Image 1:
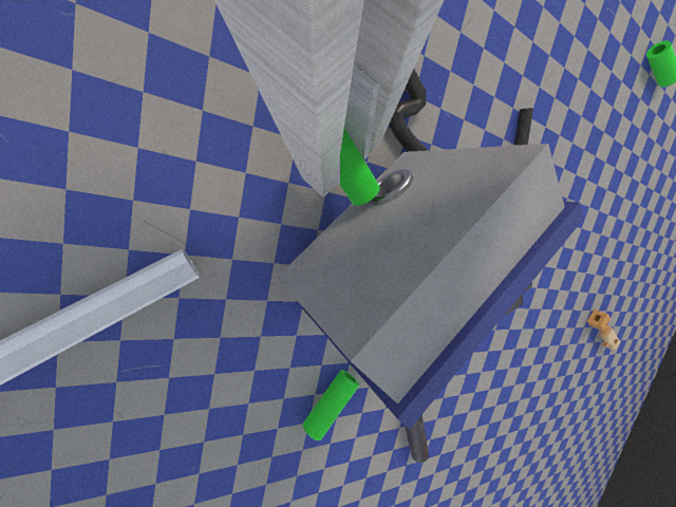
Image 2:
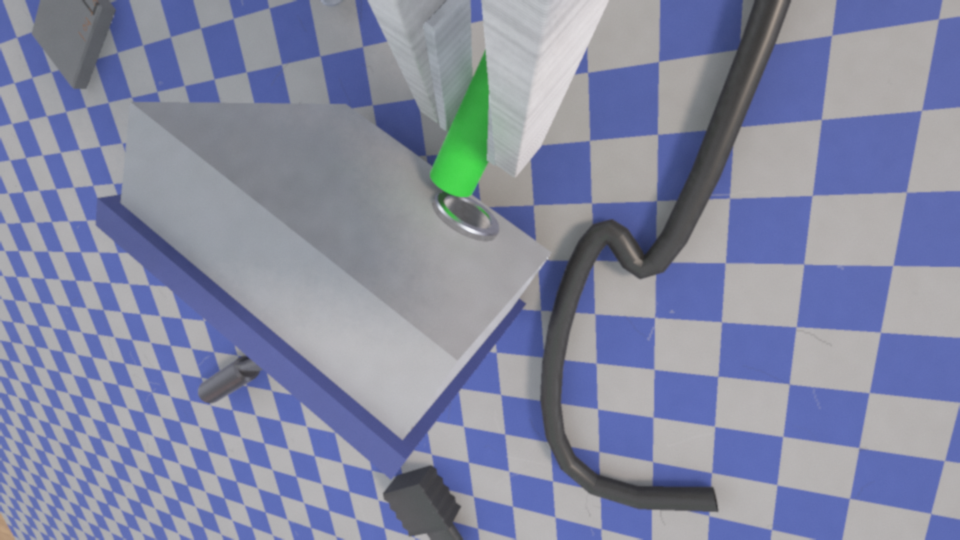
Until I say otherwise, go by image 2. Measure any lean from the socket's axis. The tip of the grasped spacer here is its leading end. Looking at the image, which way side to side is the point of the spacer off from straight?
Right
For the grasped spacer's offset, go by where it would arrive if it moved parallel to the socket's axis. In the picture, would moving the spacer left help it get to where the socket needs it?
No
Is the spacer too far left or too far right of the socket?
left
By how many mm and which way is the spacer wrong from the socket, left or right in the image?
6.9 mm left
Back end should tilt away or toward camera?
away
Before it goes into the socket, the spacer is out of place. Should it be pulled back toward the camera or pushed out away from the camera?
Pulled back
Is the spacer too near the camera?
No
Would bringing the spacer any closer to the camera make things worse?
No
